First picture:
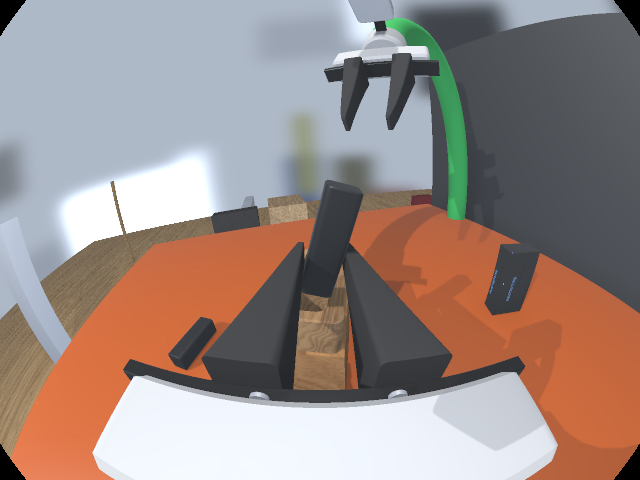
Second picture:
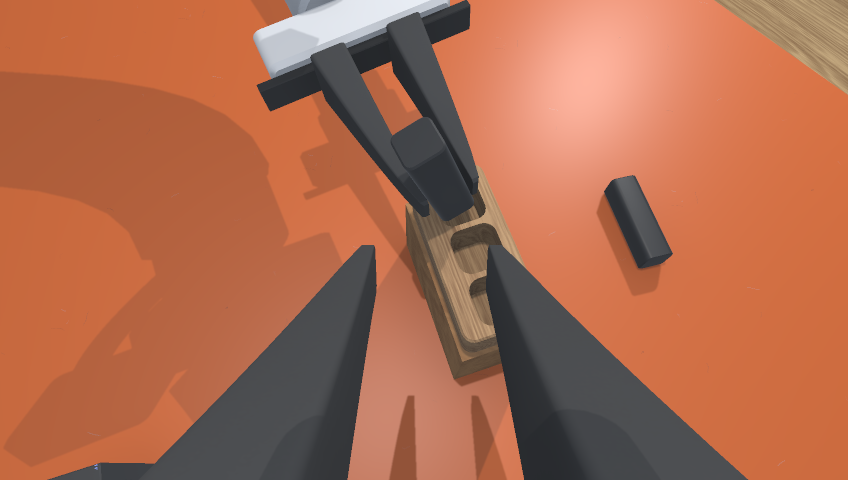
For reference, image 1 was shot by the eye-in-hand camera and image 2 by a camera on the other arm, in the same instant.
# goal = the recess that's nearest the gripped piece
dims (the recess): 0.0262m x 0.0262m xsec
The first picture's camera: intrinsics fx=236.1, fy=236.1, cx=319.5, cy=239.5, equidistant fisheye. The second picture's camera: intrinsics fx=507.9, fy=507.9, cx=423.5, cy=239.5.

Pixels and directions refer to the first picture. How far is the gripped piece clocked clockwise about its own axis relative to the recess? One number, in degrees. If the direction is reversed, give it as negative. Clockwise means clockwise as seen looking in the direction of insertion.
-7
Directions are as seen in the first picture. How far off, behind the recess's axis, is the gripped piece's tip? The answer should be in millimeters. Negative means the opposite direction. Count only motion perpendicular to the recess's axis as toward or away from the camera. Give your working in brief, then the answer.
The first picture: tip at (315, 287), recess at (308, 298)
The second picture: tip at (451, 199), recess at (459, 202)
Let g be the gap along the axis, d the offset away from the first picture's camera, and s the offset to the right in the first picture
s ≈ 4.9 mm
In the first picture it looks 7.2 mm out along the axis: 0.8 g + 0.6 d - 0.01 s = 7.2
In the second picture it looks 1.2 mm out along the axis: 0.45 g - 0.77 d - 0.46 s = 1.2
Solving: g = 8.6 mm, d = 0.6 mm
Final answer: 0.6
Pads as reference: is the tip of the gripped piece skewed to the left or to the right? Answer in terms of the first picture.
Left
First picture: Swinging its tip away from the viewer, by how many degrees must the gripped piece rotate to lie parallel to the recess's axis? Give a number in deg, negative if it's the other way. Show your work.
If it were straight, the gripped piece would be seen about 56° from end-on
It's seen about 55° from end-on
Its tail end leans 56 - 55 = 1° toward the viewer, so its tip points away from the viewer
Final answer: -1
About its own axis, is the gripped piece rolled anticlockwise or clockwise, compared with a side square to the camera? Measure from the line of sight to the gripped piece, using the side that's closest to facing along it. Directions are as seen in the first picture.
Anticlockwise
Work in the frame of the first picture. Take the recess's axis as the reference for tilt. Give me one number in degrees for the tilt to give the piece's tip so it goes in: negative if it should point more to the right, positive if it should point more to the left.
-14°
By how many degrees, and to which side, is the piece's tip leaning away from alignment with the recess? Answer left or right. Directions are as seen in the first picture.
14 degrees, left
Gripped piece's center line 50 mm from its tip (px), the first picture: (336, 214)
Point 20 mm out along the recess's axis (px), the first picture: (307, 272)
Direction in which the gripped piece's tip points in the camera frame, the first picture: [-0.23, 0.89, 0.39]
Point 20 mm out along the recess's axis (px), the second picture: (459, 185)
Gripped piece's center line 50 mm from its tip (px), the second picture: (427, 159)
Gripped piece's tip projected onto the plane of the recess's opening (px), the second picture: (451, 207)
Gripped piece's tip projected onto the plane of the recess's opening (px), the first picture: (315, 297)
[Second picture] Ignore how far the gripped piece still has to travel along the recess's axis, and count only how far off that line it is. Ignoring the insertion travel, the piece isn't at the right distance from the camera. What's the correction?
Move it farther from the camera.
